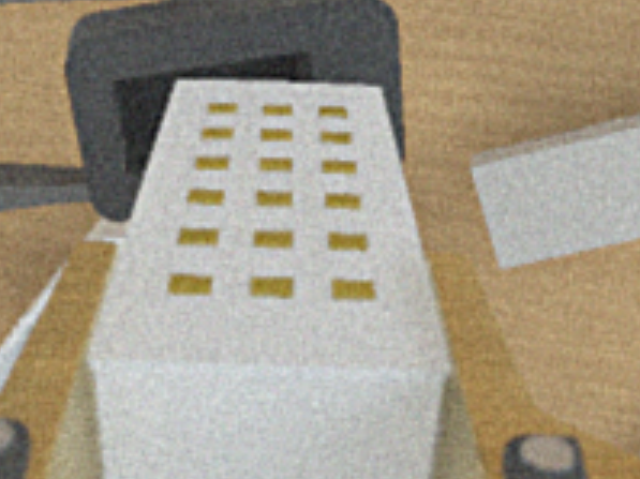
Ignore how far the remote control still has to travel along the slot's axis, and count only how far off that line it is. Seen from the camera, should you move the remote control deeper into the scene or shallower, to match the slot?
Shallower
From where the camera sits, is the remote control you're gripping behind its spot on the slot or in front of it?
Behind
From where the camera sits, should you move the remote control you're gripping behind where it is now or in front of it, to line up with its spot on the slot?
In front
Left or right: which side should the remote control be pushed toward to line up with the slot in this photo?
left
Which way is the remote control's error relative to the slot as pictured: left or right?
Right
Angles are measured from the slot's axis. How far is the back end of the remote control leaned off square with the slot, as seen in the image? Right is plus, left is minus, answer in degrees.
-9°
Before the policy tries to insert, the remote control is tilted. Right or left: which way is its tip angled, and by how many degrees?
Right, 9 degrees
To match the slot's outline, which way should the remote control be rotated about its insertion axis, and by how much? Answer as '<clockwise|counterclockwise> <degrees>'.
counterclockwise 8
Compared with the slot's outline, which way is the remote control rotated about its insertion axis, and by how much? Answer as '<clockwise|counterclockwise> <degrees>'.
clockwise 8
